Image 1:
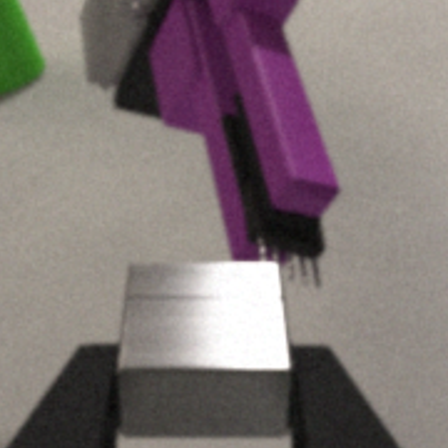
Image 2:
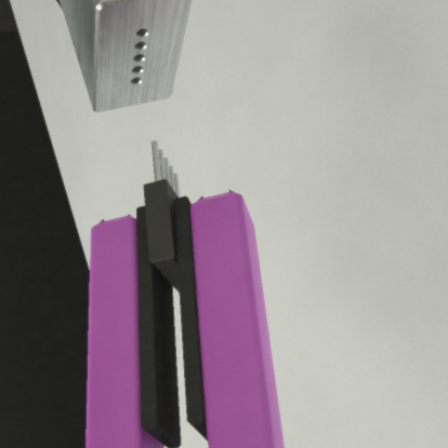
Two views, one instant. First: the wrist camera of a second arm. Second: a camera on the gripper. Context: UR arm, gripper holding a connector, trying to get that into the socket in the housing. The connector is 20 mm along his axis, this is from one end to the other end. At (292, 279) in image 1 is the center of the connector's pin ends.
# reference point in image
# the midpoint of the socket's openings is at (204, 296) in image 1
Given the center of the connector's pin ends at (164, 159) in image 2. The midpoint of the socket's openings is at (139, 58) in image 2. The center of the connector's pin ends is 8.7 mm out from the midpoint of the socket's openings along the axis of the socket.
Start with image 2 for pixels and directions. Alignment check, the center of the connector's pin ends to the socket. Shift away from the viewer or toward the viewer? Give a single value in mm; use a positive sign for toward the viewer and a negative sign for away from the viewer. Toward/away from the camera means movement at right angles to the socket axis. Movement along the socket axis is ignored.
+15
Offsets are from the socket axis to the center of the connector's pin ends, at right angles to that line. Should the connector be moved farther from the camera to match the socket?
No
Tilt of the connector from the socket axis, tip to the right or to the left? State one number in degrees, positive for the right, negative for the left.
+11
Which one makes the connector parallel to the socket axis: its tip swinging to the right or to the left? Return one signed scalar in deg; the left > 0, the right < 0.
+11
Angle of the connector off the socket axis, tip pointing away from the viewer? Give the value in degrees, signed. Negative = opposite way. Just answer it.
+6
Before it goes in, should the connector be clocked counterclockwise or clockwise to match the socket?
clockwise
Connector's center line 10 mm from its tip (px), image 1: (285, 236)
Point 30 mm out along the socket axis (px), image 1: (205, 197)
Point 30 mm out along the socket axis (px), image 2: (205, 248)
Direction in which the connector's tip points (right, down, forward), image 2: [-0.05, -0.91, 0.42]
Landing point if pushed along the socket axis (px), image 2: (149, 114)
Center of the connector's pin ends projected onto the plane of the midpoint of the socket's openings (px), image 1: (296, 312)
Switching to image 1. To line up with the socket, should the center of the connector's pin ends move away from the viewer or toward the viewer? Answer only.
Toward
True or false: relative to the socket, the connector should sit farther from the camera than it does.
False
